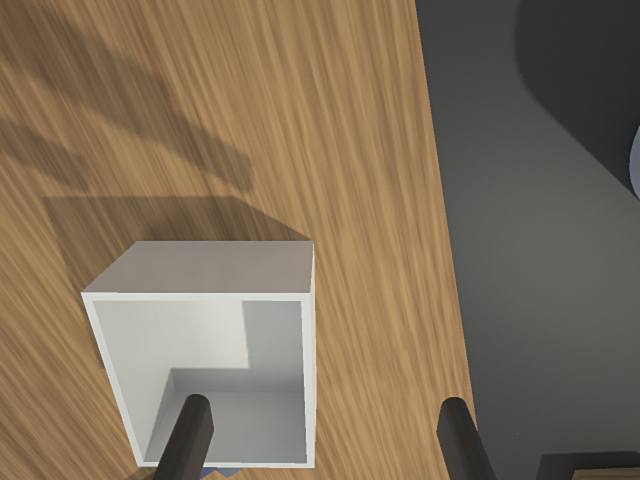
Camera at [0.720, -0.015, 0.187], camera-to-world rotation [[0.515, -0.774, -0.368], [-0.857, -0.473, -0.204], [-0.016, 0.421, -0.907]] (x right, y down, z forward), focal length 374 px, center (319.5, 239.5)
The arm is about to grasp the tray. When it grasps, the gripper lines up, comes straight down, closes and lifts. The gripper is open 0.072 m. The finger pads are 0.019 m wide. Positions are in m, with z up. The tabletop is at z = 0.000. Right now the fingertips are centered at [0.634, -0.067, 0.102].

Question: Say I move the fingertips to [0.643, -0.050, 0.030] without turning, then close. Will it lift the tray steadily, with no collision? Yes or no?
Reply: No
